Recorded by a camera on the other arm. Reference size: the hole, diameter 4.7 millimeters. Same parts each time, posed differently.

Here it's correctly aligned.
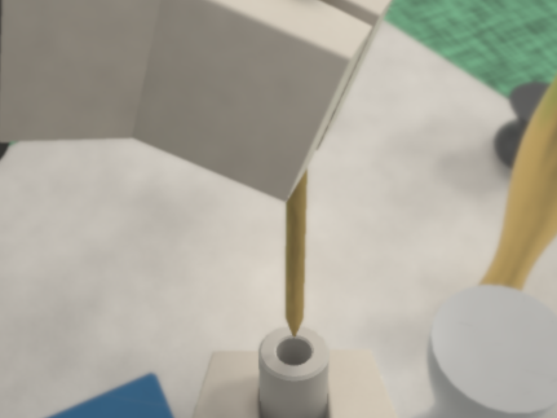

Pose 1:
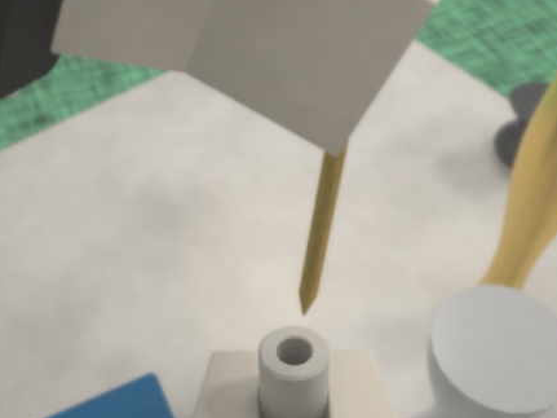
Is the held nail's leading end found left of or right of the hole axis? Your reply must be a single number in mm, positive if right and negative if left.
1.2
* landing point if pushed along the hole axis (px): [302, 352]
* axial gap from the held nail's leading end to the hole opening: 7.1 mm

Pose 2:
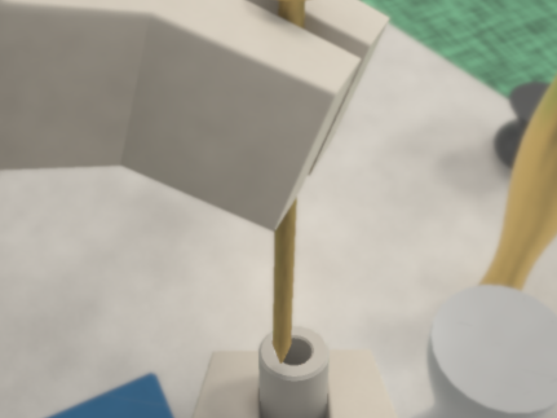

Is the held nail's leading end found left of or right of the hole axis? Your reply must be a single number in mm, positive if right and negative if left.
-1.7
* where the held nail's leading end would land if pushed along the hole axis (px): [281, 366]
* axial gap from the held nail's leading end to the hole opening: 0.7 mm

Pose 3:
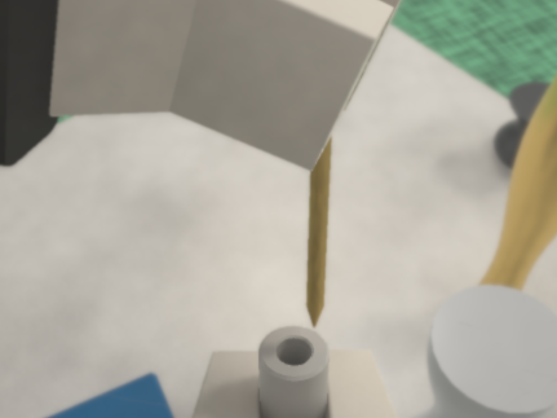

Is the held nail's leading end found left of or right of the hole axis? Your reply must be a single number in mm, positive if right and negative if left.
2.6
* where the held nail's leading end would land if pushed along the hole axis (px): [313, 341]
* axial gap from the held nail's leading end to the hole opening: 2.7 mm

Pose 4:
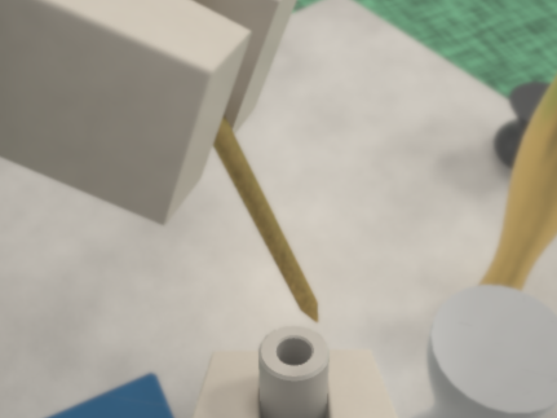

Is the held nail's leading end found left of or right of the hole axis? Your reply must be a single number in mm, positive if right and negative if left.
2.9
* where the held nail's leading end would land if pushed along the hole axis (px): [315, 355]
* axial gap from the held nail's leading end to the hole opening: 6.3 mm
